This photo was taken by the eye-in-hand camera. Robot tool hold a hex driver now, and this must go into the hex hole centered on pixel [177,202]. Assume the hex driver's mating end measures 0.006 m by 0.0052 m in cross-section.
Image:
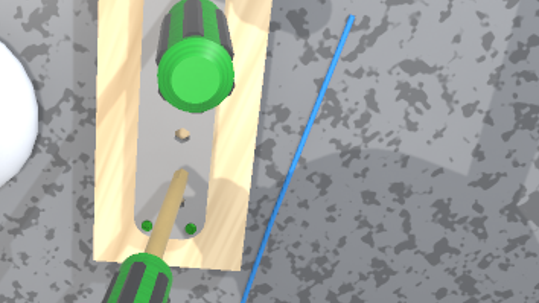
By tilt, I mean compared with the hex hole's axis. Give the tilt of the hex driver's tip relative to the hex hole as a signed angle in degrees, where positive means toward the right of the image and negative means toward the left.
+7°
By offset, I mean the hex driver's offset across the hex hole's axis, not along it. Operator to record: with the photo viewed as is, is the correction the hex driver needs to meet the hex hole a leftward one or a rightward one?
Leftward
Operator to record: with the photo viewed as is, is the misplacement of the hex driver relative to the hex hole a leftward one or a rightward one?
Rightward
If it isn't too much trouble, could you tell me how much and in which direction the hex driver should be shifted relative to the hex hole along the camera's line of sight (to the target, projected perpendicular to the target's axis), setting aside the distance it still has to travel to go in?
14.2 mm away from the camera
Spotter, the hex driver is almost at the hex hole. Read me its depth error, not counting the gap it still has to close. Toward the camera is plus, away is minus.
+14.2 mm
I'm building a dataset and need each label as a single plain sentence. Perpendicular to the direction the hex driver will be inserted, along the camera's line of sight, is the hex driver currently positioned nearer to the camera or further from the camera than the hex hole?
It is positioned nearer to the camera.
